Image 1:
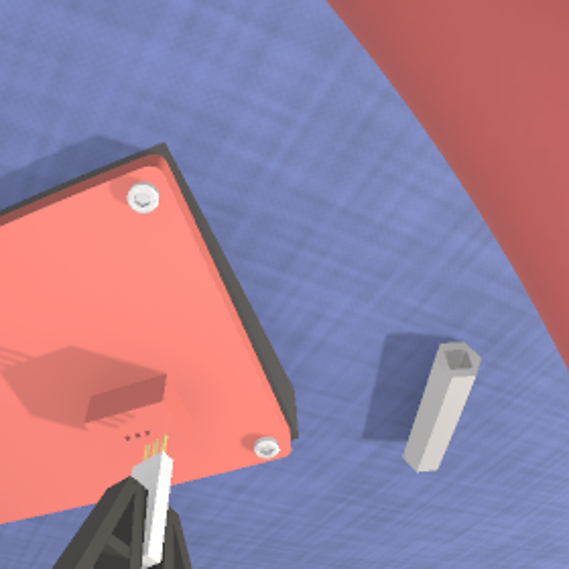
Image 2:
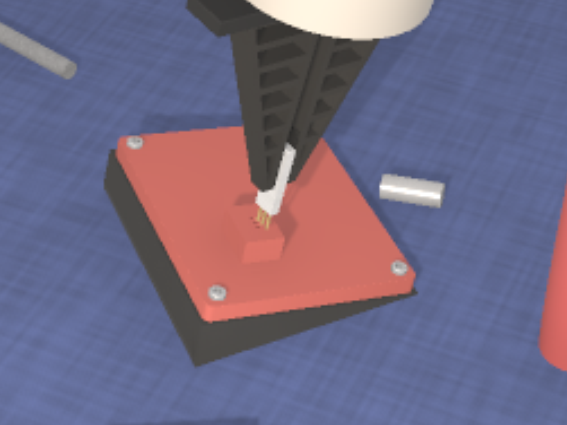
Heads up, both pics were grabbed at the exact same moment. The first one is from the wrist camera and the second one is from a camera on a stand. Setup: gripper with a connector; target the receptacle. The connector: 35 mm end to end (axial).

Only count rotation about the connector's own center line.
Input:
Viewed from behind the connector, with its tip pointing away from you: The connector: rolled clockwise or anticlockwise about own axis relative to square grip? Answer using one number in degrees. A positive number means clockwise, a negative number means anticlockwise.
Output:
0

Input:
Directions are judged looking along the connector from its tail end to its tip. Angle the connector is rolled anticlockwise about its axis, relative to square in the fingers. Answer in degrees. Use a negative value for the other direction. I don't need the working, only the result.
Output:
0
